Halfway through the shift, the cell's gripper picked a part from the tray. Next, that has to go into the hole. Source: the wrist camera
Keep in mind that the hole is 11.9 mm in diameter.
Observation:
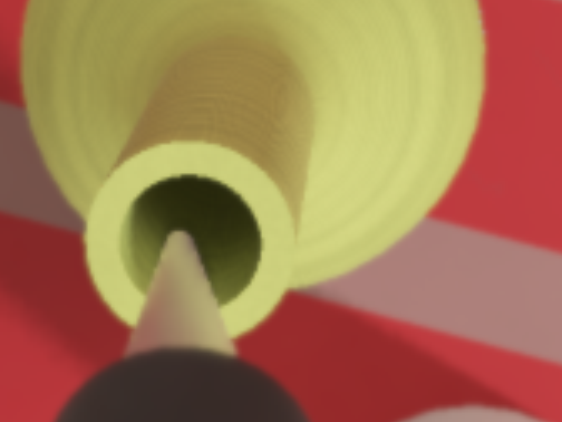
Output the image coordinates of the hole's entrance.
x=190, y=244
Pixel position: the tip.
x=179, y=244
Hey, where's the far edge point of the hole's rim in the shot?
x=167, y=309
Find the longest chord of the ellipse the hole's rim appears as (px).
143 px
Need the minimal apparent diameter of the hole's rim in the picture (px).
137 px
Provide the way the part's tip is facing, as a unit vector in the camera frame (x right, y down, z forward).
[0.00, -0.25, 0.97]
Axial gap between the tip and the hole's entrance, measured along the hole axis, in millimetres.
12.1 mm
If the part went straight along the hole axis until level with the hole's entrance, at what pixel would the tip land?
x=193, y=206
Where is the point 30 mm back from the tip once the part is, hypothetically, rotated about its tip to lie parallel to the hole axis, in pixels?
x=135, y=365
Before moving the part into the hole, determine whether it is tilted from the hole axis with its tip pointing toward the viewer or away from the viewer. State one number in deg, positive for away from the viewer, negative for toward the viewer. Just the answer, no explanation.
2
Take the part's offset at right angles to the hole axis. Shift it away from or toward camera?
Away
